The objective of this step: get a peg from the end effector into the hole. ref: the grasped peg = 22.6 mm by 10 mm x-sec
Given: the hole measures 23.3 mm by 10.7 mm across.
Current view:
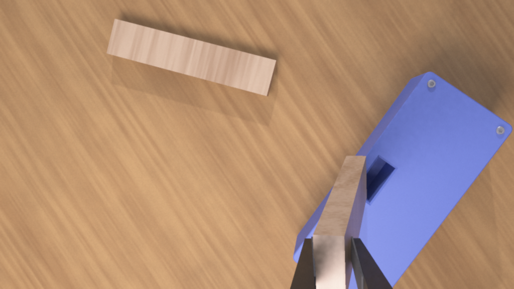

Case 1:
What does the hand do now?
Tilt the peg's back end 8° right and 9° up in the image, pivoting on its leading end. Twist it 36° clockwise, as seen from its back end. Shift the peg 10.4 mm right and 3.0 mm down in the image. Then push it straight in.
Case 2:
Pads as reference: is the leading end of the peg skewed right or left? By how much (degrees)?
right, 11°
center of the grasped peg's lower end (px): (356, 176)
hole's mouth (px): (374, 180)
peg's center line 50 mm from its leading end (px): (347, 209)
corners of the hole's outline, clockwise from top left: (379, 157), (395, 168), (370, 203), (353, 191)
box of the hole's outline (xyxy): [353, 157, 395, 203]
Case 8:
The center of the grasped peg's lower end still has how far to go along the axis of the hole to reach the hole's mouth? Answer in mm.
Unclear when looking along the axis: roughly 0 to 18 mm. A look from the side would settle it.
